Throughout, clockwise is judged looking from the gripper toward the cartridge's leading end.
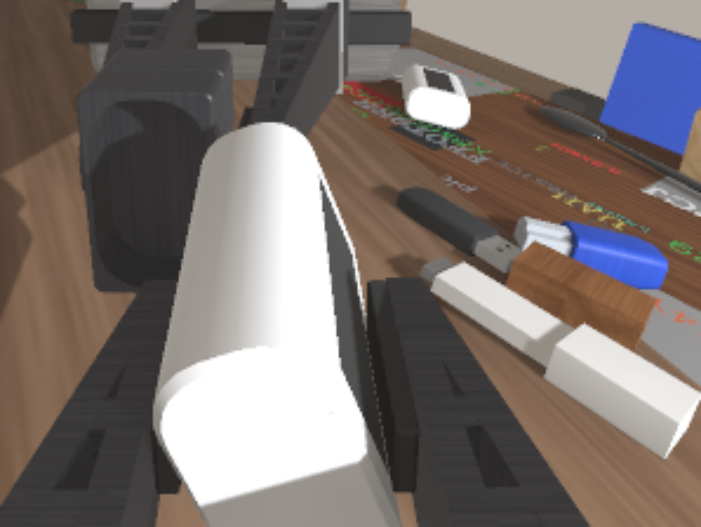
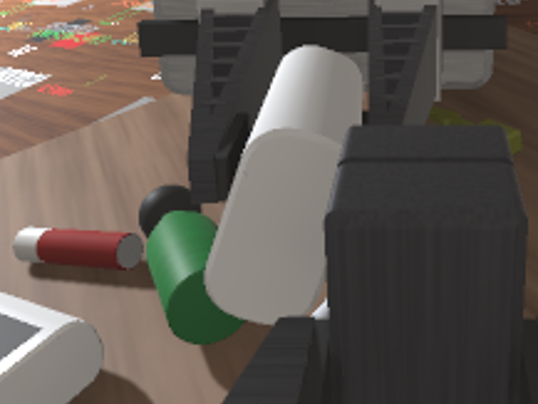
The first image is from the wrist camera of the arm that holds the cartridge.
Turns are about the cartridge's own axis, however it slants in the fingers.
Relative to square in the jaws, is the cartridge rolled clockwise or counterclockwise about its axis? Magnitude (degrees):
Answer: counterclockwise, 20.4 deg
